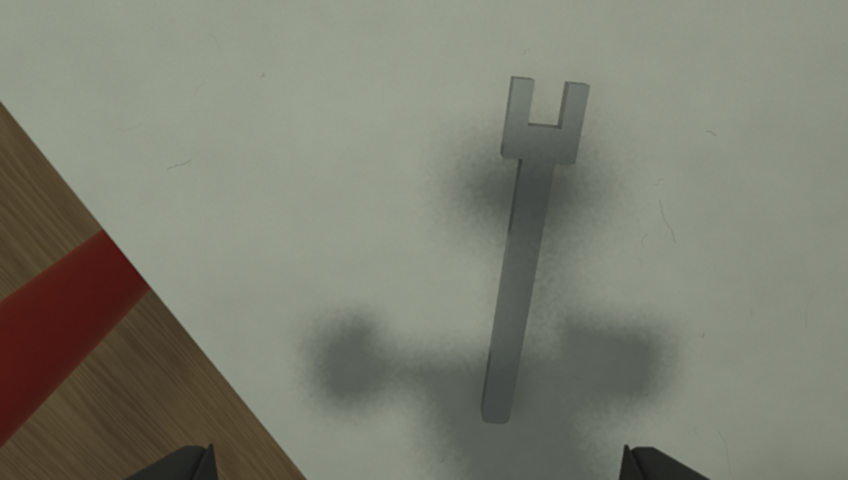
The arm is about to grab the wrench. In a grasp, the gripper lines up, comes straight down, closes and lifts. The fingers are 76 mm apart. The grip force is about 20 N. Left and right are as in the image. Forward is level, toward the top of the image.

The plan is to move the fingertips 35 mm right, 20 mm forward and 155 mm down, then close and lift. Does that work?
No
